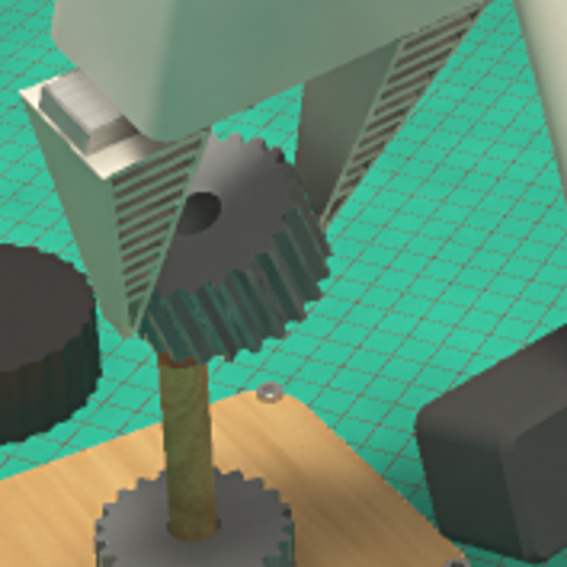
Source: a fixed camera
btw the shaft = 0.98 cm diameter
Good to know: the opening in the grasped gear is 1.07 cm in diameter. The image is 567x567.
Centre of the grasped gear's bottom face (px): (231, 281)
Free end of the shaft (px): (181, 354)
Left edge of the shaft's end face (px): (156, 356)
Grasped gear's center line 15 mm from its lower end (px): (204, 230)
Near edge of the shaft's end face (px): (182, 368)
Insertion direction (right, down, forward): [0.02, 0.86, 0.51]
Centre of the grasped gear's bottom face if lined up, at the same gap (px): (176, 282)
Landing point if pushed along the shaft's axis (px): (235, 353)
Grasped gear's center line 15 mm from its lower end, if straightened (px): (227, 214)
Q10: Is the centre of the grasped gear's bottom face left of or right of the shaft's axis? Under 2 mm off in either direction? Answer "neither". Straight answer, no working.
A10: Right
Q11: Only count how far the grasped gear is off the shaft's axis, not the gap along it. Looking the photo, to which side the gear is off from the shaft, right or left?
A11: Right
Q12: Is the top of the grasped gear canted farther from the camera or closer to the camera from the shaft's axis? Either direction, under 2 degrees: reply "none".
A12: Closer
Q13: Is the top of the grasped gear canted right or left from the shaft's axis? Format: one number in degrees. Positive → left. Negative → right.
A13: 18
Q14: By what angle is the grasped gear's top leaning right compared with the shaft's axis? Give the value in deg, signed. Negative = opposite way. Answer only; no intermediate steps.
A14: -18
